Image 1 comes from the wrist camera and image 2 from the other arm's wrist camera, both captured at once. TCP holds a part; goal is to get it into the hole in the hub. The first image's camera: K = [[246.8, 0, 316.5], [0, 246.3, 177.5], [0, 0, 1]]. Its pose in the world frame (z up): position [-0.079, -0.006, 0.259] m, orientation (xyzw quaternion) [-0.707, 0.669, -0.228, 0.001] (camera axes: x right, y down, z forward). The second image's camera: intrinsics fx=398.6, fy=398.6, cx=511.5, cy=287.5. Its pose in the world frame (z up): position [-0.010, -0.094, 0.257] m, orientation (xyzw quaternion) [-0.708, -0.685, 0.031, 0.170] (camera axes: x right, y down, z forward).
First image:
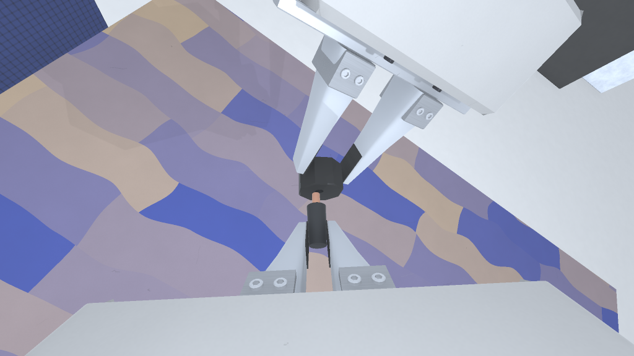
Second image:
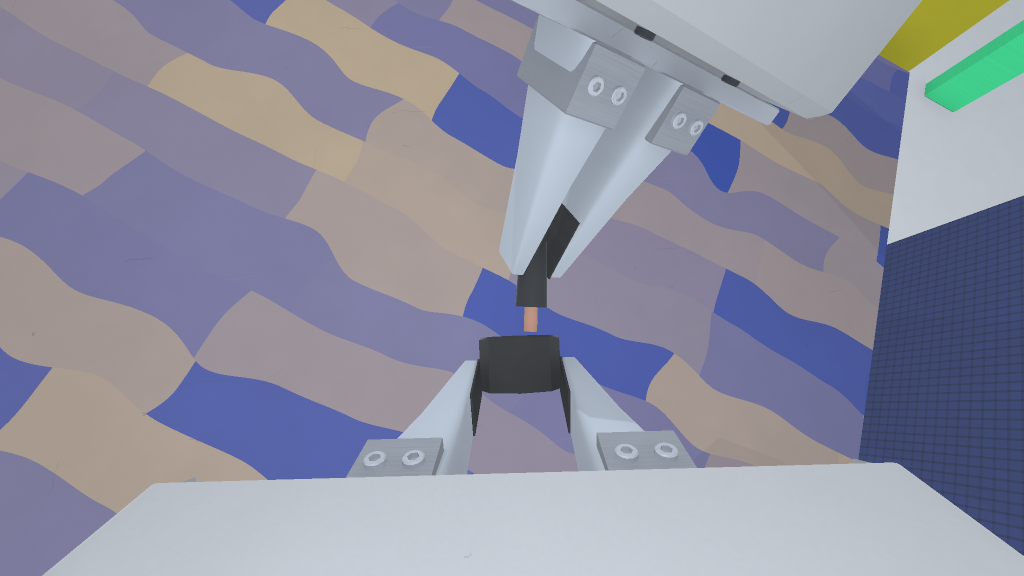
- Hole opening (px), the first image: [319, 191]
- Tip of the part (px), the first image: [315, 194]
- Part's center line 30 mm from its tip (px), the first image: [317, 237]
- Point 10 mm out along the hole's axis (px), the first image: [320, 205]
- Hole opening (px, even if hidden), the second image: [525, 336]
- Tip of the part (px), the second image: [530, 331]
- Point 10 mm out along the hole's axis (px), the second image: [524, 310]
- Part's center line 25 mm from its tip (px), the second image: [532, 266]
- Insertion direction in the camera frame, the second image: [0.04, 0.99, -0.15]
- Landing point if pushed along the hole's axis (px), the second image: [530, 336]
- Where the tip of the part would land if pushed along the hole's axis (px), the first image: [315, 191]

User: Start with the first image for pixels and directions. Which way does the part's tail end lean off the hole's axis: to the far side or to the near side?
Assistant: Near side

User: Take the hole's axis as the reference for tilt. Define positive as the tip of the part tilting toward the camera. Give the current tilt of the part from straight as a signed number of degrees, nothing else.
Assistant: -7.8

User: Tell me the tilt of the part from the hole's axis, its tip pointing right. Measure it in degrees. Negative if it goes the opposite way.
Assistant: 0.1

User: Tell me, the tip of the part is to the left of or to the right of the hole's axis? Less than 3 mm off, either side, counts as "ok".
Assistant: ok

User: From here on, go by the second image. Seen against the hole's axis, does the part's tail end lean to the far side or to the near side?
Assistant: Near side

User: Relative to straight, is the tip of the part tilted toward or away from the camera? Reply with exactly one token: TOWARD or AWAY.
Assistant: AWAY
